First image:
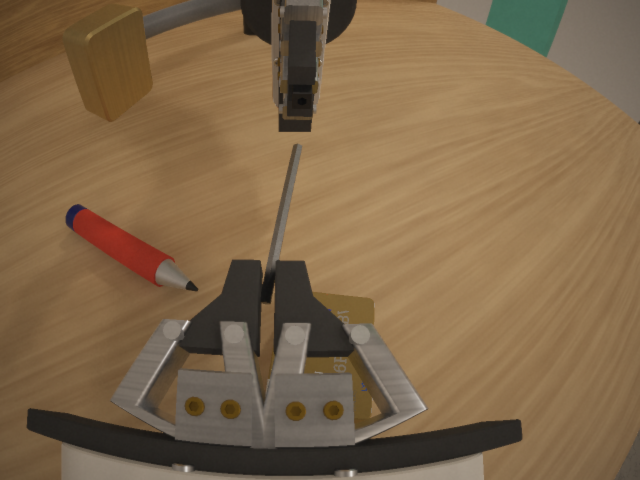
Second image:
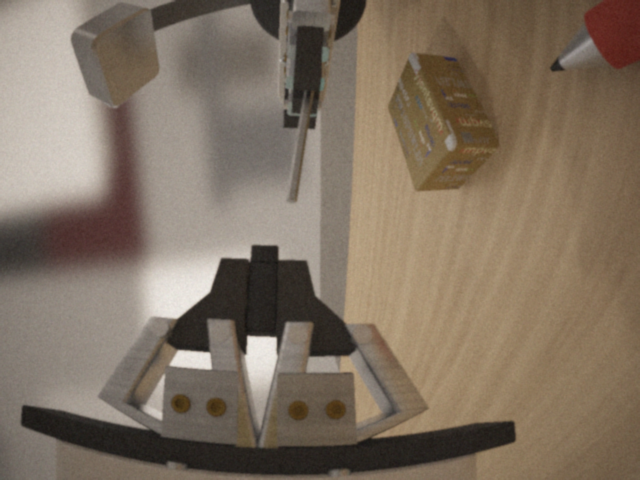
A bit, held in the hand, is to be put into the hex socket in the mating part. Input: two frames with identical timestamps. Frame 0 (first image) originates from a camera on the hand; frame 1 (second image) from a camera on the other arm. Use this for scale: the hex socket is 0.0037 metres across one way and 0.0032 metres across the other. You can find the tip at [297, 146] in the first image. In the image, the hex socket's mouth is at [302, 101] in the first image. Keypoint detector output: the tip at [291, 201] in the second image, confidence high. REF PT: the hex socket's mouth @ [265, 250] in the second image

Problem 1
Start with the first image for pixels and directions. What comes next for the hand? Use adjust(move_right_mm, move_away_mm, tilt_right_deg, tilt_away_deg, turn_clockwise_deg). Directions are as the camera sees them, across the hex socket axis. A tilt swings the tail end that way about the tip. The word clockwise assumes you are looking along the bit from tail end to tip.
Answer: adjust(1.8, -6.8, 11, -6, 0)

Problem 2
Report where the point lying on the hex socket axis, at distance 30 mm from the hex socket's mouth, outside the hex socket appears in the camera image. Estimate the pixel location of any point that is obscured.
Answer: [304, 163]

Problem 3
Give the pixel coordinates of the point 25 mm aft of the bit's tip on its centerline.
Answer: [283, 211]

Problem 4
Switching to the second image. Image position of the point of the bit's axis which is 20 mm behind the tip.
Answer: [299, 147]

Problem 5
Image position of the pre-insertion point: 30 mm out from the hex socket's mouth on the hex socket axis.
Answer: [271, 168]

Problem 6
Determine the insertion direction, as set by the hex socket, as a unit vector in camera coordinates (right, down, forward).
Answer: [0.02, 0.87, -0.49]

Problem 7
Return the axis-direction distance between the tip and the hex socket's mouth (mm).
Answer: 16 mm

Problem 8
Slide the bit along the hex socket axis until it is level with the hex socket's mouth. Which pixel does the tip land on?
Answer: [290, 248]

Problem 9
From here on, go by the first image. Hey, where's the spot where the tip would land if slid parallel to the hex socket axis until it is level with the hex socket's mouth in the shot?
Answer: [297, 116]

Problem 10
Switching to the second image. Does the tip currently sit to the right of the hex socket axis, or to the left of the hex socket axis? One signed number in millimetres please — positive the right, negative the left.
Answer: 7

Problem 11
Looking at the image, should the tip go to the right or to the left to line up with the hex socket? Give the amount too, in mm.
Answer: left, 7 mm

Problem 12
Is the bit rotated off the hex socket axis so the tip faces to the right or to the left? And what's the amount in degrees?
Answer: left, 6 degrees
